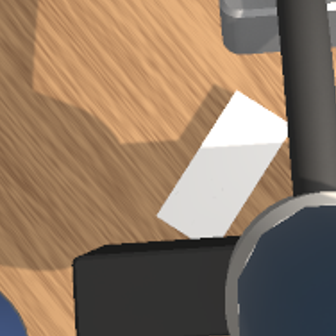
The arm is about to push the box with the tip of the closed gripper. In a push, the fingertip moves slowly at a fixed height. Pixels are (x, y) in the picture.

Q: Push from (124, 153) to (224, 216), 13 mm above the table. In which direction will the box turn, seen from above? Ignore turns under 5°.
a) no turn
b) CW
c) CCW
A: c
